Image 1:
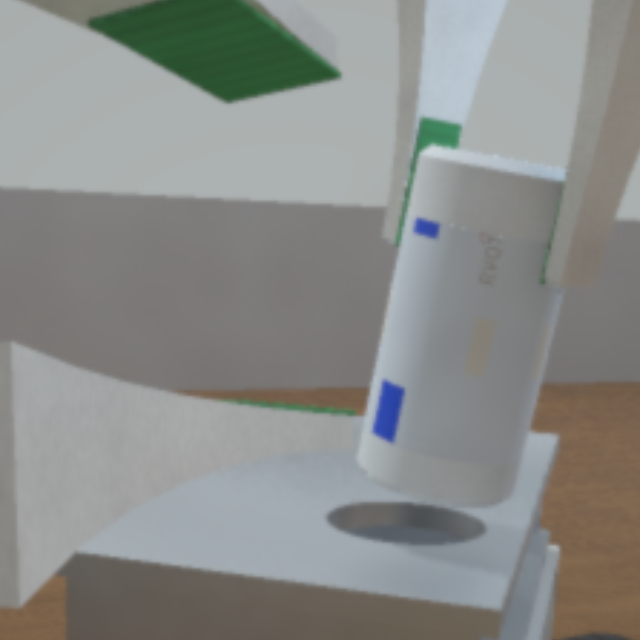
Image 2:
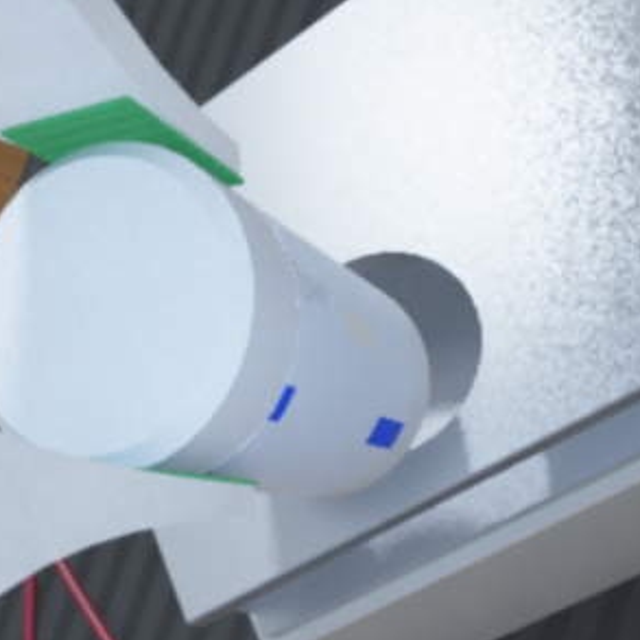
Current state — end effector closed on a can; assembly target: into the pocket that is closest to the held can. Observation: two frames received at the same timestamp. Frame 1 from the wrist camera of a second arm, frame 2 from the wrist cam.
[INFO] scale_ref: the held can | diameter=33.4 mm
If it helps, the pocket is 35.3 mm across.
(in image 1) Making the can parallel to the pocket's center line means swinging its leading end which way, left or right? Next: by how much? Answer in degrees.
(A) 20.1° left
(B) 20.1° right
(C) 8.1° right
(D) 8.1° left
C

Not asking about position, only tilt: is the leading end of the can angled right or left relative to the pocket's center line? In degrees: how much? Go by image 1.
left, 8.1°

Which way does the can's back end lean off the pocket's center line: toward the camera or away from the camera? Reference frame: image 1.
toward

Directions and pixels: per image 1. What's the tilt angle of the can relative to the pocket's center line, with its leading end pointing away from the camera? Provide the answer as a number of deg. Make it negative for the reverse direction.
4.1

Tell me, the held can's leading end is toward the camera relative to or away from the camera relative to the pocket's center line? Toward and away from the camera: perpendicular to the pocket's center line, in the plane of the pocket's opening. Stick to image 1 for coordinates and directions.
toward
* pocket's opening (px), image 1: (405, 521)
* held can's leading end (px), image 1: (433, 482)
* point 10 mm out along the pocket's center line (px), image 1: (408, 477)
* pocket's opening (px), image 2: (374, 354)
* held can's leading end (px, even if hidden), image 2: (326, 389)
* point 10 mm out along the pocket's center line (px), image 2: (353, 334)
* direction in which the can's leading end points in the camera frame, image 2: [0.46, 0.01, 0.89]
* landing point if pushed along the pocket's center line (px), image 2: (351, 408)
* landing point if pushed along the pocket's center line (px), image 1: (429, 533)

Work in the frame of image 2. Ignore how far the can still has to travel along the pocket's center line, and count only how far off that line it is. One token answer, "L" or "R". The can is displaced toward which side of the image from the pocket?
L

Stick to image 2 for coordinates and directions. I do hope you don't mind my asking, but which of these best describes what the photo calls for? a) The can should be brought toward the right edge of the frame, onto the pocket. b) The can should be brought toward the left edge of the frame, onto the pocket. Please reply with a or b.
a
